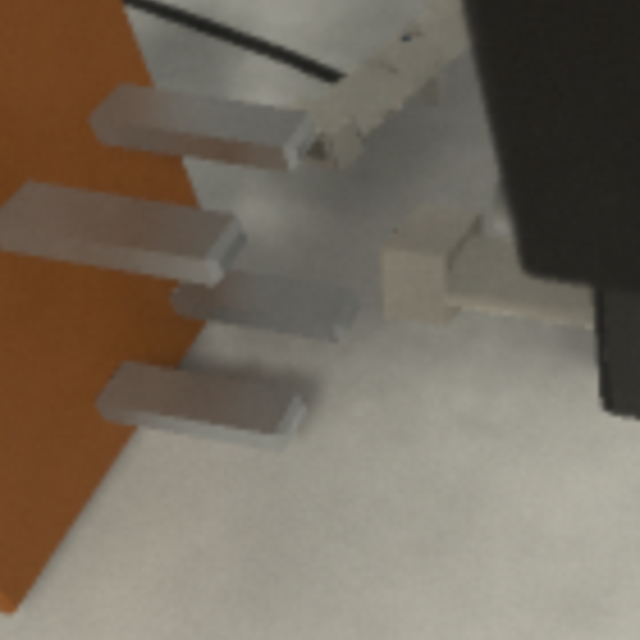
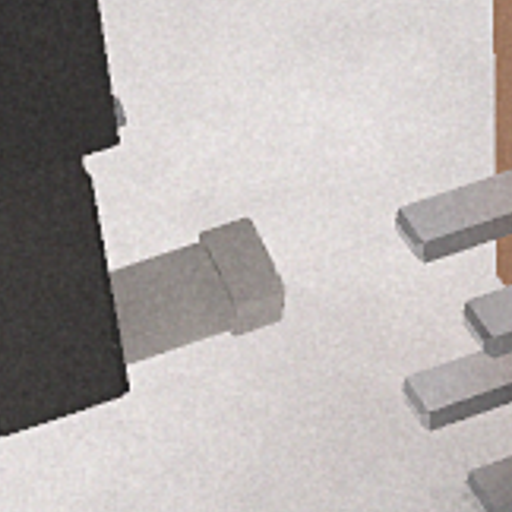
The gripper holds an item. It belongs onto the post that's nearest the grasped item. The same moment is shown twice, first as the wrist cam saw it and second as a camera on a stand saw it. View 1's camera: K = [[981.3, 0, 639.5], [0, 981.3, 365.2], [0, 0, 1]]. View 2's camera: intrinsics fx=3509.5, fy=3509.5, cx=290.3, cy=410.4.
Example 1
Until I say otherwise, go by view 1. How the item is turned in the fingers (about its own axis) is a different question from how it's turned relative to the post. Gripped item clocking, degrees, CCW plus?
-28.4°
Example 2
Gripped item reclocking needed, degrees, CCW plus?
+28.4°
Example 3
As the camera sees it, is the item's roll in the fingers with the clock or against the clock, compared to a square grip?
with the clock
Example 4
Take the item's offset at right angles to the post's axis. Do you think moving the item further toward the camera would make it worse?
Yes
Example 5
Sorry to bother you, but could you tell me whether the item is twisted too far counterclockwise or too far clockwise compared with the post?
Clockwise
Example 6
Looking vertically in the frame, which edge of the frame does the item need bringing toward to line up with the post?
The bottom edge
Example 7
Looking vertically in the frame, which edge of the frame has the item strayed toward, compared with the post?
The top edge
